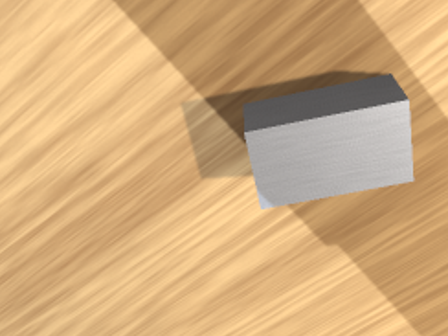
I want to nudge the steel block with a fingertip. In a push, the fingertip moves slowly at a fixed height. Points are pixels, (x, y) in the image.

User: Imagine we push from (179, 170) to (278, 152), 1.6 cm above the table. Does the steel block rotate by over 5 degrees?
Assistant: No.
